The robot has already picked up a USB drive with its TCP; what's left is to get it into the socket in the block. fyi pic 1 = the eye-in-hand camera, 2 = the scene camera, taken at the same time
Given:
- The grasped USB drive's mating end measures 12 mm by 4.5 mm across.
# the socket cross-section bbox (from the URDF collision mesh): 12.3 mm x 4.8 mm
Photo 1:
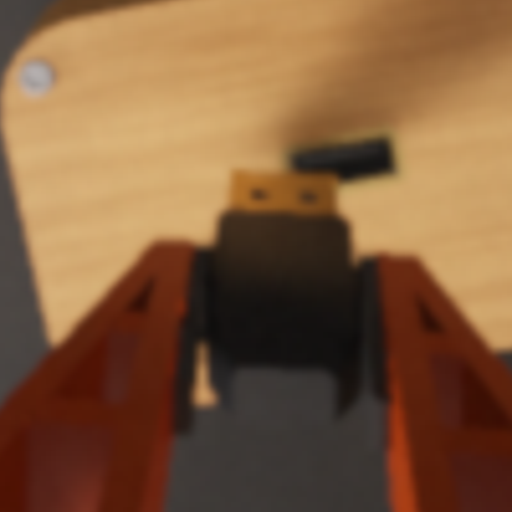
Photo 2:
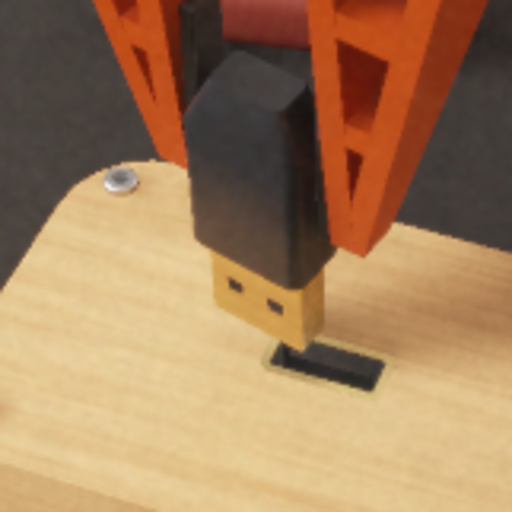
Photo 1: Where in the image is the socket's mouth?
[342, 164]
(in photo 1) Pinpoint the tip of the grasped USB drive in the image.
[282, 190]
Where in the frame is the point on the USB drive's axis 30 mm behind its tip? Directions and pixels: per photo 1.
[283, 355]
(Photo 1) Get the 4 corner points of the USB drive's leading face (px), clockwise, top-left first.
[230, 168], [336, 173], [335, 212], [229, 207]
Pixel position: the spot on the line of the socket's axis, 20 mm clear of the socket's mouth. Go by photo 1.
[350, 254]
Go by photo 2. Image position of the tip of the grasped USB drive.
[269, 316]
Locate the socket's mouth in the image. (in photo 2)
[327, 362]
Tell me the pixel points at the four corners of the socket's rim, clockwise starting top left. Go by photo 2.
[284, 332], [387, 362], [372, 394], [268, 363]
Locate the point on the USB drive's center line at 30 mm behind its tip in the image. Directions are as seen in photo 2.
[260, 124]
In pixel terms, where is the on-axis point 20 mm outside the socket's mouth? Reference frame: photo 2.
[326, 240]
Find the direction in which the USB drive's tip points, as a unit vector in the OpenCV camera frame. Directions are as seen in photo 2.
[-0.03, 0.68, 0.73]
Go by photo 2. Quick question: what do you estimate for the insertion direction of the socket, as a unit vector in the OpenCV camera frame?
[-0.03, 0.70, 0.72]
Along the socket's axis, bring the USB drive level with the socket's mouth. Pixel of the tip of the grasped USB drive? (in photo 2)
[270, 343]
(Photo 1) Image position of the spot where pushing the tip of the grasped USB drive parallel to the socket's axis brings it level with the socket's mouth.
[283, 171]
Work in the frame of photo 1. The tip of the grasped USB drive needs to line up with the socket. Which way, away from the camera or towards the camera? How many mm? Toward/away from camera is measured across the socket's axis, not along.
towards, 0.9 mm
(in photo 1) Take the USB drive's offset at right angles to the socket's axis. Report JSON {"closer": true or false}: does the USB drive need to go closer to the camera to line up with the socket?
{"closer": true}
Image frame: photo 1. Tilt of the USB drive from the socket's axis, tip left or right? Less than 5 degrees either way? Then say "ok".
ok
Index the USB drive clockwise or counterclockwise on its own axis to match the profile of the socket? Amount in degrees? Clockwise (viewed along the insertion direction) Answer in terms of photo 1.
counterclockwise, 14 degrees
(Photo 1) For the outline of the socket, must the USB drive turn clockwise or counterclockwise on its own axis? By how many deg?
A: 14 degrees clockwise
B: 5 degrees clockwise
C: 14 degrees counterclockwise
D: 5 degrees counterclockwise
C
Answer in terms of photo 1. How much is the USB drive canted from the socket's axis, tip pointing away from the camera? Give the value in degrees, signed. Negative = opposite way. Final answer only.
-1
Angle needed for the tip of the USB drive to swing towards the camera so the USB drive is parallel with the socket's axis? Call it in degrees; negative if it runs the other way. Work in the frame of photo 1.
-1
